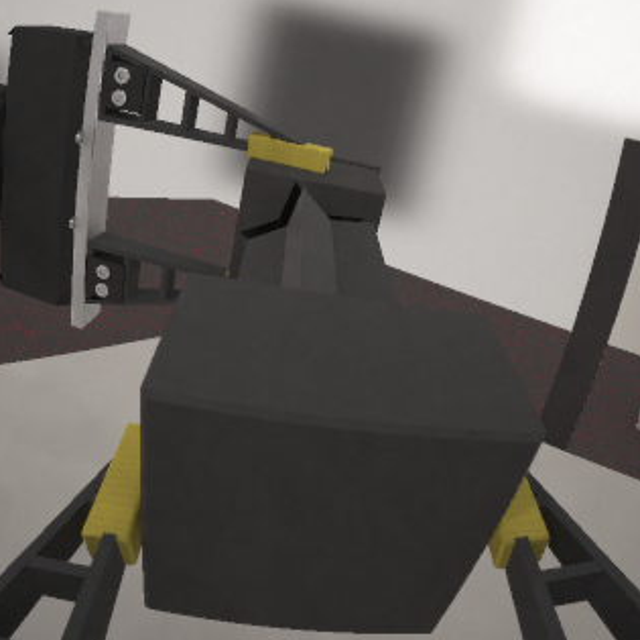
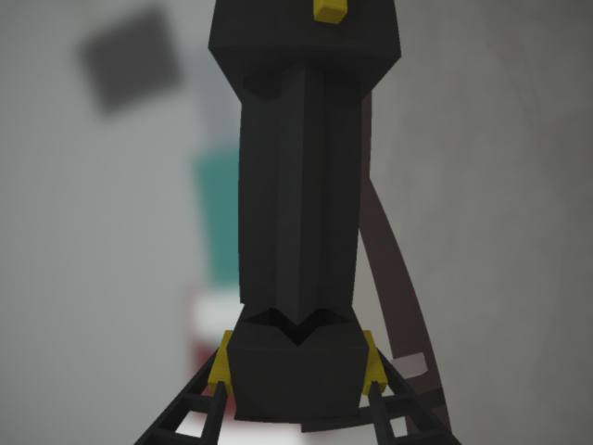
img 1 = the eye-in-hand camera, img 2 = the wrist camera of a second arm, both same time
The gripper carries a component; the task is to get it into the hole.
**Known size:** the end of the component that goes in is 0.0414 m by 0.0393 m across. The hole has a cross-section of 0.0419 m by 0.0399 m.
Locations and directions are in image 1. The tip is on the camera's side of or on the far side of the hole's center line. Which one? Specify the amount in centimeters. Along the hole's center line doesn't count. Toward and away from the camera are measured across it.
camera's side, 0.01 cm

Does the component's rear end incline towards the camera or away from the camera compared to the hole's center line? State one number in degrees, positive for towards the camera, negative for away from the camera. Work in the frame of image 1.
-2

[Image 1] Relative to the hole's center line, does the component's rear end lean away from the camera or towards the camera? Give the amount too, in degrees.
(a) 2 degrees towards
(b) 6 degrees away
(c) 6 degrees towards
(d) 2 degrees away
d

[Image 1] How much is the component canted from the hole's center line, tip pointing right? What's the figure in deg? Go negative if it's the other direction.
-1
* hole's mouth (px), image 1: (303, 244)
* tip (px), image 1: (313, 250)
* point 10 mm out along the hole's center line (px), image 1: (302, 255)
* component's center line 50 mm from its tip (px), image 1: (314, 331)
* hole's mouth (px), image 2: (297, 314)
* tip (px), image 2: (296, 298)
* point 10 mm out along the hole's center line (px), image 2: (297, 290)
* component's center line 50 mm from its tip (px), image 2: (299, 165)
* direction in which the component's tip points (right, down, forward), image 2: [-0.03, 0.99, 0.15]
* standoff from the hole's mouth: 0.54 cm
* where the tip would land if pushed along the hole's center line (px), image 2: (296, 310)
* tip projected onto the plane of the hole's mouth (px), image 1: (313, 244)

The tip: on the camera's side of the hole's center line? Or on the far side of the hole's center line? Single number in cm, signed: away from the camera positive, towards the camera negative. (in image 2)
+0.32

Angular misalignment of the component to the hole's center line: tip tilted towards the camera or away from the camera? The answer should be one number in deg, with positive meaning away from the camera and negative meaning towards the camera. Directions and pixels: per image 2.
-1
